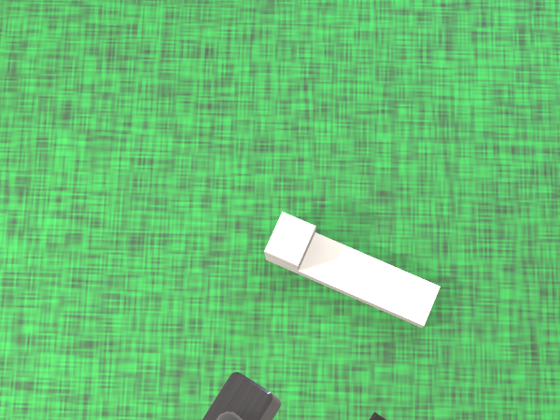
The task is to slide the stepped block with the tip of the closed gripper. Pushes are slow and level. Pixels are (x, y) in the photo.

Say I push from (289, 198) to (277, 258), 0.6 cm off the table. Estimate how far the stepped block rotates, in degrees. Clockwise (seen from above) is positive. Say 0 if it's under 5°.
-25
